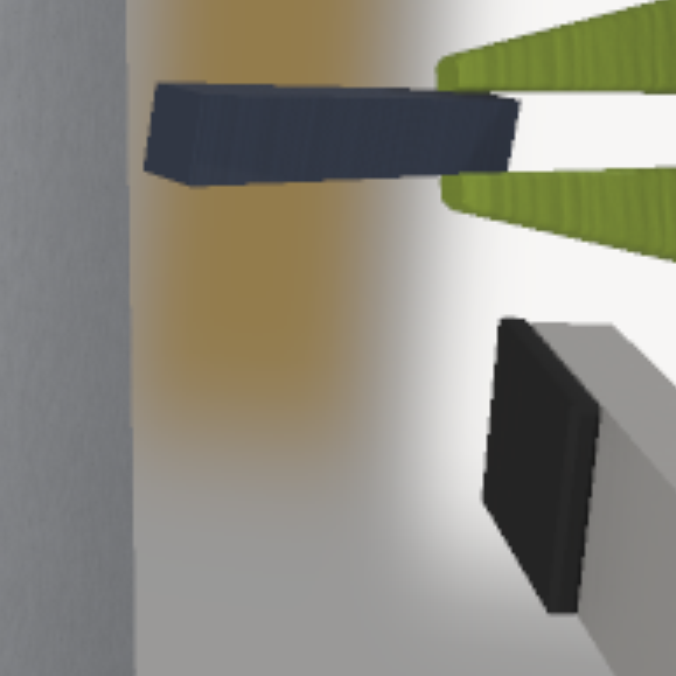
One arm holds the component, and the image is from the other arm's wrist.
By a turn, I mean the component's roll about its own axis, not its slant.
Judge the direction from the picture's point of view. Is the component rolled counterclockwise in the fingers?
No
